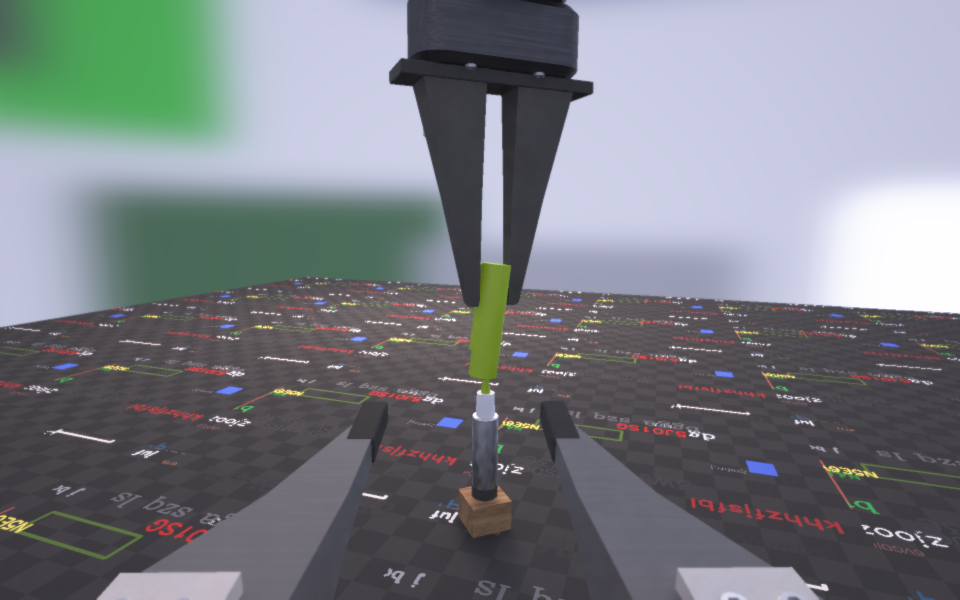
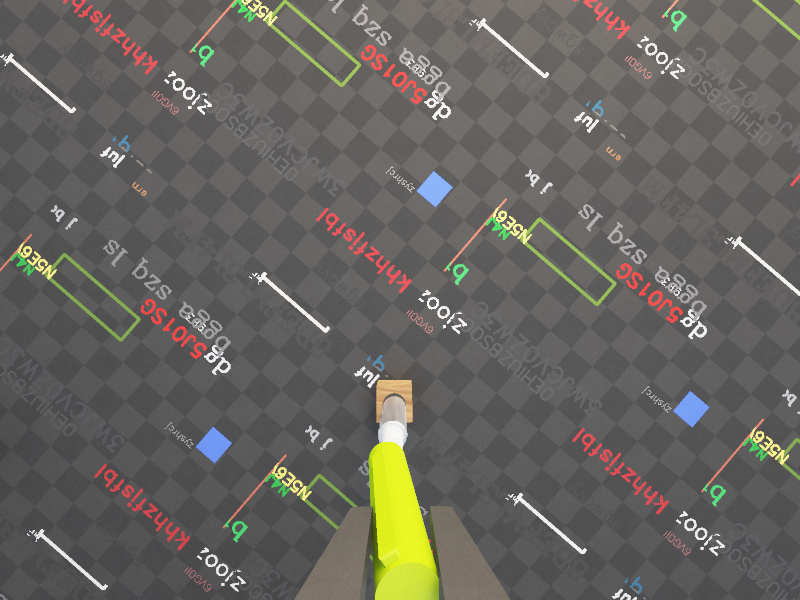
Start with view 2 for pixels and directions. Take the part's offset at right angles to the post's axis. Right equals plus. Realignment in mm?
2 mm

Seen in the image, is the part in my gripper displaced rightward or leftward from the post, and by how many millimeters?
Leftward, 2 mm

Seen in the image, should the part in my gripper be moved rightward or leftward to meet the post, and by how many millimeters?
Rightward, 2 mm

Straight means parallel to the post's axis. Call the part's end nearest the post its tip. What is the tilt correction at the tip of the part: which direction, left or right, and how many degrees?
Right, 7°

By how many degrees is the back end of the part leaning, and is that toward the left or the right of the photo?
7°, toward the right.
